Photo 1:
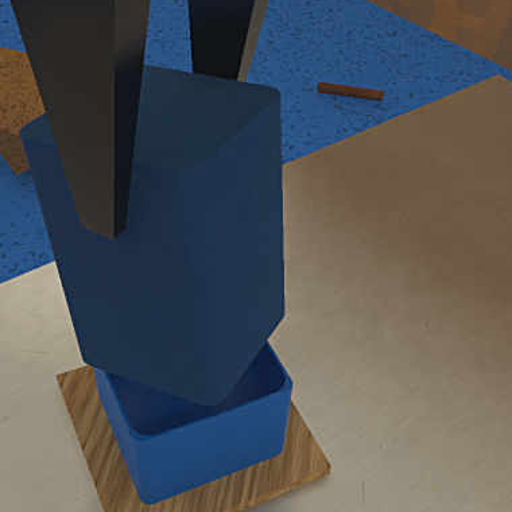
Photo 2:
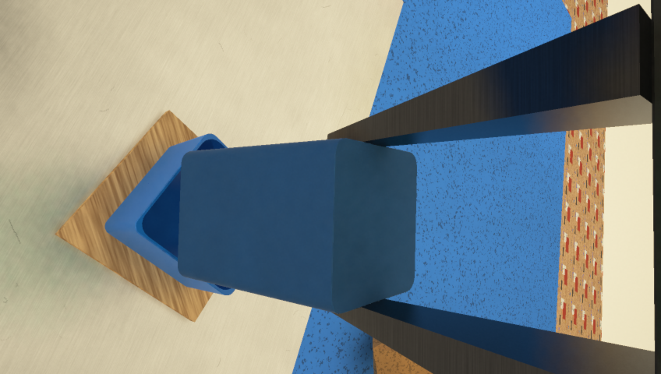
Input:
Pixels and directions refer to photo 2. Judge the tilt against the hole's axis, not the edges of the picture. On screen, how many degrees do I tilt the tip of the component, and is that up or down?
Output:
4°, down
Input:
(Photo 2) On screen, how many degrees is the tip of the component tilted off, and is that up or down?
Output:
4°, up
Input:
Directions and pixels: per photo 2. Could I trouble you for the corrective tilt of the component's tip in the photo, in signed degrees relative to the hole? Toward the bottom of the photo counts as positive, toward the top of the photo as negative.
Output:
+4°
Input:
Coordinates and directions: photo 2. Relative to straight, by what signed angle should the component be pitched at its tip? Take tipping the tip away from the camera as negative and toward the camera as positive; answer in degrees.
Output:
-8°
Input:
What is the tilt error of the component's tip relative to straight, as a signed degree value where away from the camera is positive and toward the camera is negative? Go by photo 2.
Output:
-8°
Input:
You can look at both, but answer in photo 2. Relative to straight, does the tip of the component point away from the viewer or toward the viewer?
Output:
toward
